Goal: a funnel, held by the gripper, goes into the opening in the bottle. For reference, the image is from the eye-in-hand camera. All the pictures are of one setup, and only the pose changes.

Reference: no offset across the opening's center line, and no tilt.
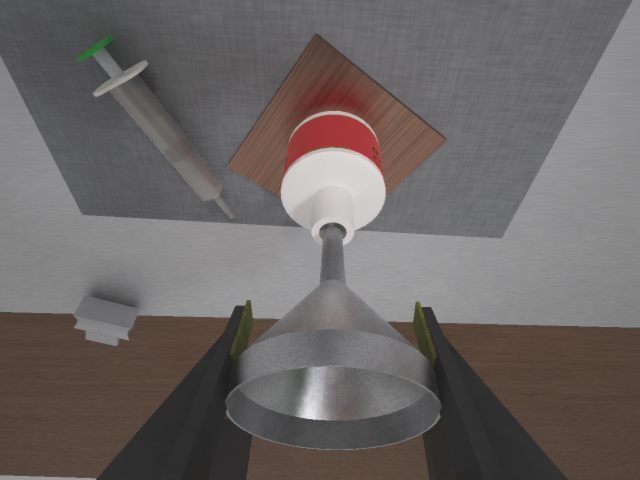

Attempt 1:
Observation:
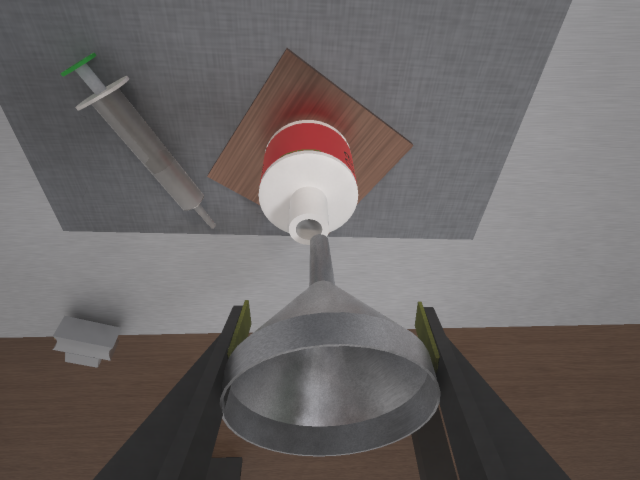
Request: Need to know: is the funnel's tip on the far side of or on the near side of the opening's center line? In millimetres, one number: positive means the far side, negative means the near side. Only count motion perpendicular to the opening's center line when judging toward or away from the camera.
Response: 0.1

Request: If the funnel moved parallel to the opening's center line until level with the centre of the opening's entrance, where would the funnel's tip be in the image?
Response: (318, 229)

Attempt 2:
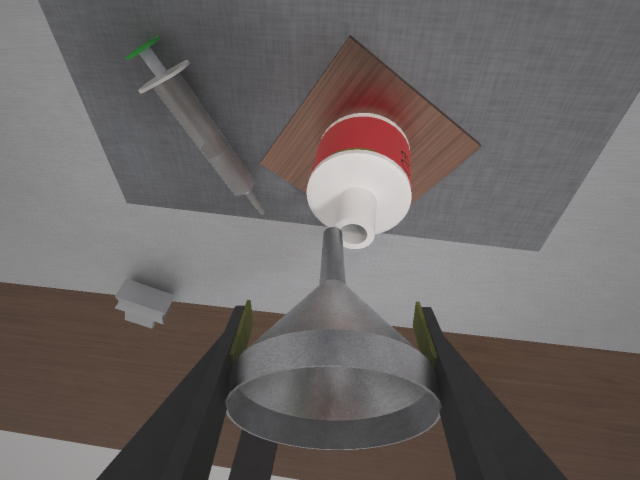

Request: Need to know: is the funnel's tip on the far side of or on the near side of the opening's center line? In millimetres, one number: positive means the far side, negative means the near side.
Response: -0.3

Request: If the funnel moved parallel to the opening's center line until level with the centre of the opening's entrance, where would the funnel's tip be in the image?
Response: (333, 230)

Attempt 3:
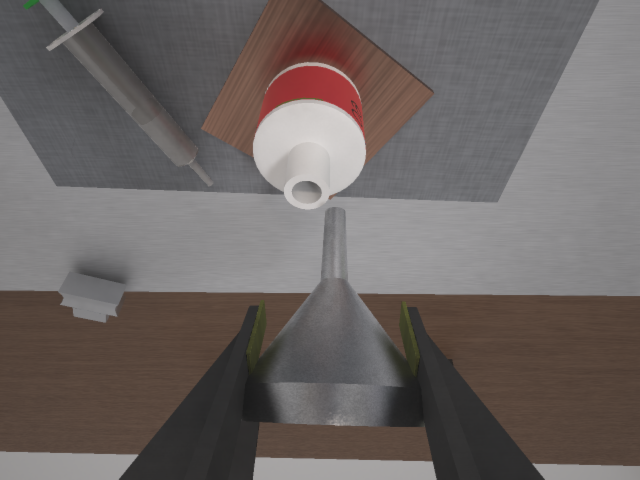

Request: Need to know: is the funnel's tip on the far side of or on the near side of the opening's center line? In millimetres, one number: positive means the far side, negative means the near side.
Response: 4.9

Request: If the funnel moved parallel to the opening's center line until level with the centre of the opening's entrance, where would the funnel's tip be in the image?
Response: (335, 202)

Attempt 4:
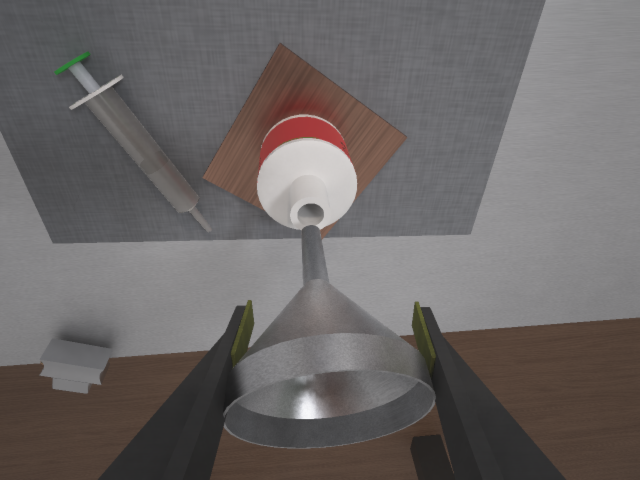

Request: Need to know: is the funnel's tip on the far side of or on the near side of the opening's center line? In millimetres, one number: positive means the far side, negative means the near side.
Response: 2.2

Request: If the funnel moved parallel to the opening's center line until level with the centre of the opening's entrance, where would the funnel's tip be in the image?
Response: (309, 219)

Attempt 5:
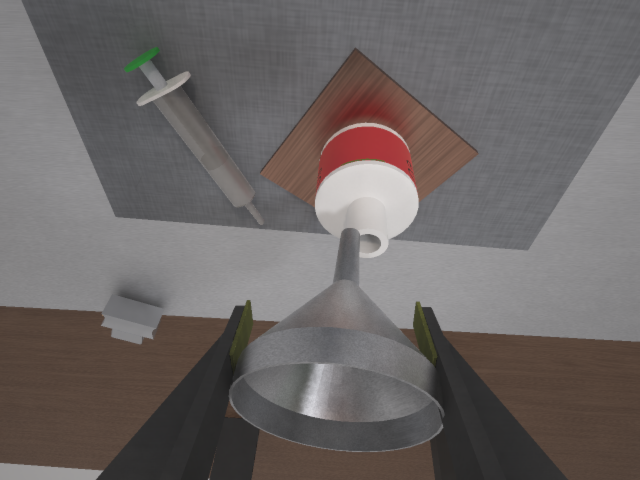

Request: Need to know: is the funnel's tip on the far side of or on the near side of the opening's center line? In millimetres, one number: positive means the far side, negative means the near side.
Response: -6.3

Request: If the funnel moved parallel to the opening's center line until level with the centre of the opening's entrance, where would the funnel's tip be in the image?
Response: (350, 234)

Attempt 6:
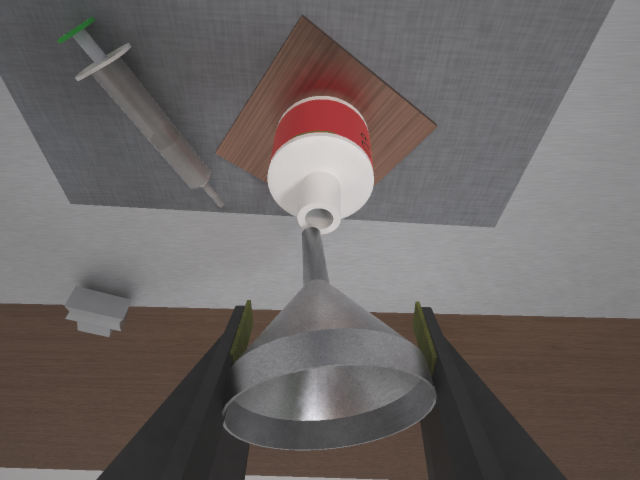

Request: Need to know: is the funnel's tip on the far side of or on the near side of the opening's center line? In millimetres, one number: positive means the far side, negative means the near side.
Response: 6.3

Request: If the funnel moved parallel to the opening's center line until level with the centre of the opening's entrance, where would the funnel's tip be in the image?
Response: (311, 229)
